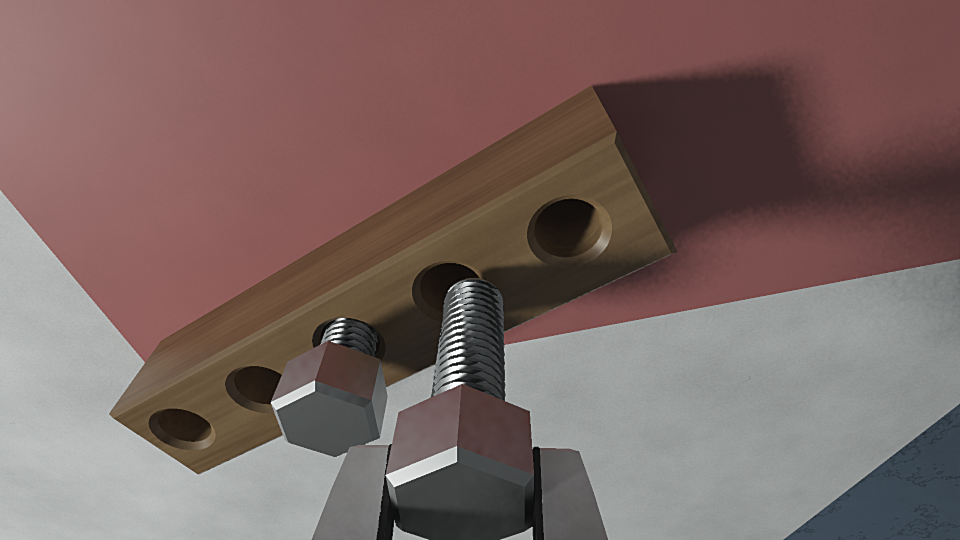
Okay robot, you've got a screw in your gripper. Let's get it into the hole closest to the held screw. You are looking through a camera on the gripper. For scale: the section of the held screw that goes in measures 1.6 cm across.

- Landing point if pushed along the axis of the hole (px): [474, 291]
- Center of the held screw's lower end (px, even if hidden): [474, 301]

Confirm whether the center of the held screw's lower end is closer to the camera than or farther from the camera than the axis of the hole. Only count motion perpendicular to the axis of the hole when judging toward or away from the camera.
Closer

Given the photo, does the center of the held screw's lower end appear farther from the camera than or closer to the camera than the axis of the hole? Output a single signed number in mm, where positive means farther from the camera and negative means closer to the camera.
-1.1

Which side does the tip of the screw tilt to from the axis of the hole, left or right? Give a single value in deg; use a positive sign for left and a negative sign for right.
-1

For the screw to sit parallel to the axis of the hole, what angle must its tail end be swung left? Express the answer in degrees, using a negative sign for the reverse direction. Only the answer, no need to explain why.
-1
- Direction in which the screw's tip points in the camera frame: [0.03, -0.54, 0.84]
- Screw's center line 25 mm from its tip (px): [470, 364]

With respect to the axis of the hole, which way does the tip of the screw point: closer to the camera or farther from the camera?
Farther
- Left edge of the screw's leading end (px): [447, 299]
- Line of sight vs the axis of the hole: 37°
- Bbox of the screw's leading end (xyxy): [447, 278, 501, 322]
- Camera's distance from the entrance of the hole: 15.1 cm
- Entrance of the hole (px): [451, 293]
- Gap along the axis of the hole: 4.3 mm
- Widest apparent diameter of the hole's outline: 64 px
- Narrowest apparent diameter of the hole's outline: 50 px
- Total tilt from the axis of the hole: 3°
